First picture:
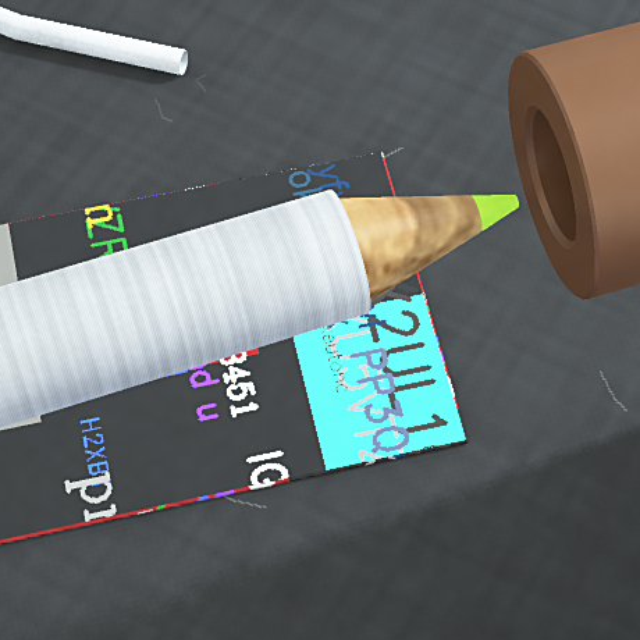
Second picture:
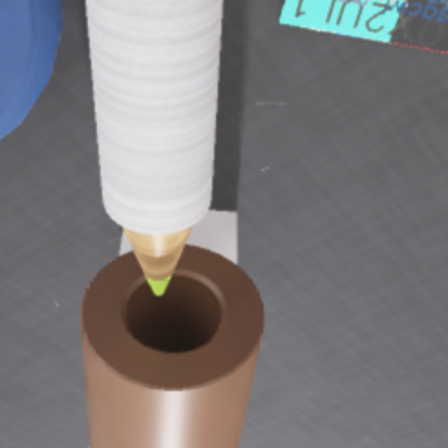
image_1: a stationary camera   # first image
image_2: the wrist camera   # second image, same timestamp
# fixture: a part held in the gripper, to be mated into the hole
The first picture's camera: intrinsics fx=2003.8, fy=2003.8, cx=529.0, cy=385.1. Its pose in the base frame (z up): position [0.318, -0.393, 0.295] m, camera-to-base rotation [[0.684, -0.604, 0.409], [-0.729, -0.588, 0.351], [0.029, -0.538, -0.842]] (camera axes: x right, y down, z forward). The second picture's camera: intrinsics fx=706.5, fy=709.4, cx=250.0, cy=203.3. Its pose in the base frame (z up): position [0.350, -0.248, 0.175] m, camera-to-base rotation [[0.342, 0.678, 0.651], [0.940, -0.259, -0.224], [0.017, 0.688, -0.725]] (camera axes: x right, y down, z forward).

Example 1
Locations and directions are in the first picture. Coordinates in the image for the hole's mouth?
(549, 177)

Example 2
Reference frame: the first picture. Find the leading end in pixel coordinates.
(516, 201)

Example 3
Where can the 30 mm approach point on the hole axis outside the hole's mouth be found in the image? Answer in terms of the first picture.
(318, 240)

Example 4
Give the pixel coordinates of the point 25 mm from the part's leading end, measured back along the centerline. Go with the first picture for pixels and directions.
(323, 259)

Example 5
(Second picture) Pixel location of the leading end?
(158, 291)

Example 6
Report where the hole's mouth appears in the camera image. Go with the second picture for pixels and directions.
(174, 308)

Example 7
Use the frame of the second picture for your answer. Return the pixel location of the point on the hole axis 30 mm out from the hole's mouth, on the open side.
(183, 179)

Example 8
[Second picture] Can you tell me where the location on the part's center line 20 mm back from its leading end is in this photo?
(157, 204)

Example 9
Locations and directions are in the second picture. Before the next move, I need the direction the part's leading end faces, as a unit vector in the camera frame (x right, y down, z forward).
[-0.08, 0.72, 0.69]

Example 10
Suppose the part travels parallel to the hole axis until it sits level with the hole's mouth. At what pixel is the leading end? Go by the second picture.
(157, 311)

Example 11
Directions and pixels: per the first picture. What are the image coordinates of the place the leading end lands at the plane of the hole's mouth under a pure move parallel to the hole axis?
(557, 190)

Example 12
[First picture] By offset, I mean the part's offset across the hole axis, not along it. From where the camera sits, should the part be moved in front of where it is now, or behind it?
behind

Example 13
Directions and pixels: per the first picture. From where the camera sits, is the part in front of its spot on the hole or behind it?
in front

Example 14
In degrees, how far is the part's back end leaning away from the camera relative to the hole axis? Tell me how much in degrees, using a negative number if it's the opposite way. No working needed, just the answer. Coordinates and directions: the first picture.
-1

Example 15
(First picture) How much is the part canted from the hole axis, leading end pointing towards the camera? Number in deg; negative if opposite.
-1

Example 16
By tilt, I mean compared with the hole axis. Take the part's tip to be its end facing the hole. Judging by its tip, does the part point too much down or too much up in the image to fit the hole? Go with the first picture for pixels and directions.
up

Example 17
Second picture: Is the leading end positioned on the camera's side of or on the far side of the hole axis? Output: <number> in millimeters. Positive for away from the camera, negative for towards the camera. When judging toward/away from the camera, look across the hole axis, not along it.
-0.8

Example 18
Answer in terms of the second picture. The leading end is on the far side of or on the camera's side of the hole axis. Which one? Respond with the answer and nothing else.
Camera's side
